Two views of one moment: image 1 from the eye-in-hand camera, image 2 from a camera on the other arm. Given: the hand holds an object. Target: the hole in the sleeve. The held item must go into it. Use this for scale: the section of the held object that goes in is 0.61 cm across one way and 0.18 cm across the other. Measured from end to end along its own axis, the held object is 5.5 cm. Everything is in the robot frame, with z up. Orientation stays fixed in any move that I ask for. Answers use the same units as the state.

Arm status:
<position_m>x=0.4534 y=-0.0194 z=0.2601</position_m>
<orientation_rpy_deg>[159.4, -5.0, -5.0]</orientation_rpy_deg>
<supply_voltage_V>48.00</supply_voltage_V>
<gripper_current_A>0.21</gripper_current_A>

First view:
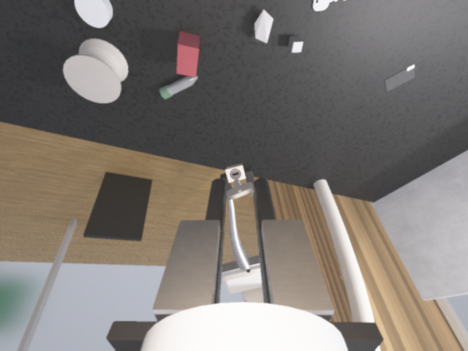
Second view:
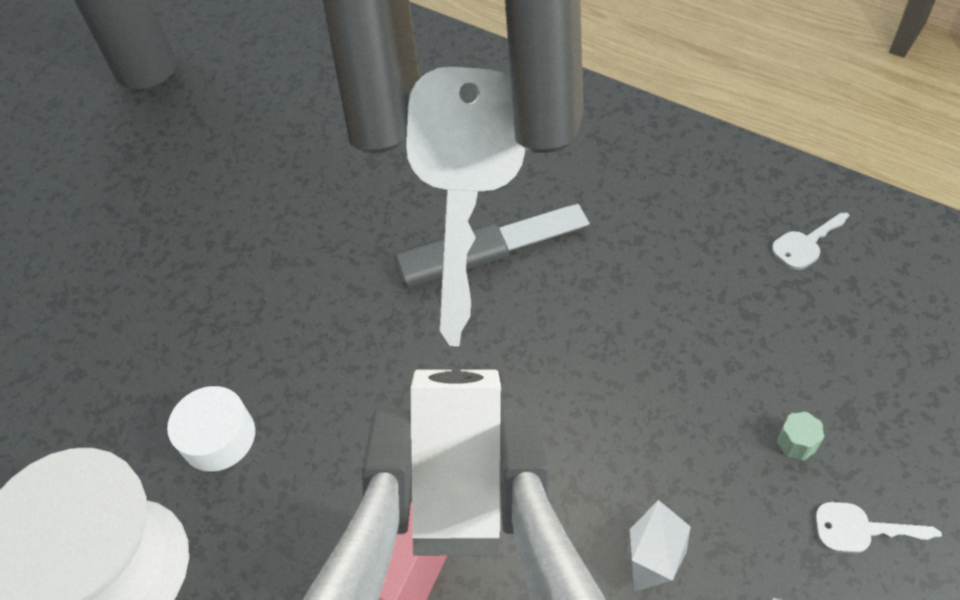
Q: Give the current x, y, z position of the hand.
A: x=0.4534 y=-0.0194 z=0.2601

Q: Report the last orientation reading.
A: [159.4, -5.0, -5.0]
